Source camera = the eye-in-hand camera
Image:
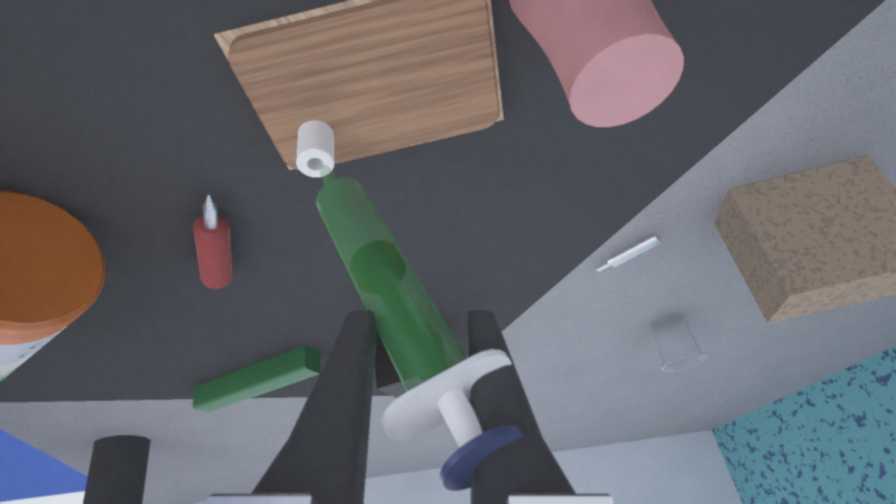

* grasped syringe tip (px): (324,169)
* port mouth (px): (315,164)
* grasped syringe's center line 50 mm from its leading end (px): (377,266)
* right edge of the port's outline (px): (324,164)
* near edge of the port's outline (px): (315,157)
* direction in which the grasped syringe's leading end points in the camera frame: [-0.44, -0.61, 0.66]
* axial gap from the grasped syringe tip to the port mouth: 4.5 mm
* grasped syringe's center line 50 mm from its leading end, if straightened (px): (323,295)
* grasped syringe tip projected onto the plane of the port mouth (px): (324,159)
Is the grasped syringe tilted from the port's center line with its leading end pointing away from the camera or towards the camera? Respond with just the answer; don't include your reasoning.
away
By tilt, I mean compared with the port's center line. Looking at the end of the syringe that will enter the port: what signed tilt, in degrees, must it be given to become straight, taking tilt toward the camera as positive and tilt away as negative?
11°
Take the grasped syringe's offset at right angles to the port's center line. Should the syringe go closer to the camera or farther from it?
Farther
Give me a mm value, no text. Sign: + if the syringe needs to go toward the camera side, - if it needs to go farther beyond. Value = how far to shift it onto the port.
-2.1
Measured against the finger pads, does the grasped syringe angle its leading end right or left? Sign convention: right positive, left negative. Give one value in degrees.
-26
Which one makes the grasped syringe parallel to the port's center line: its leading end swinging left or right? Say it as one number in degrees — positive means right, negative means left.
16
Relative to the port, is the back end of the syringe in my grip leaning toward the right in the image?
Yes
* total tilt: 19°
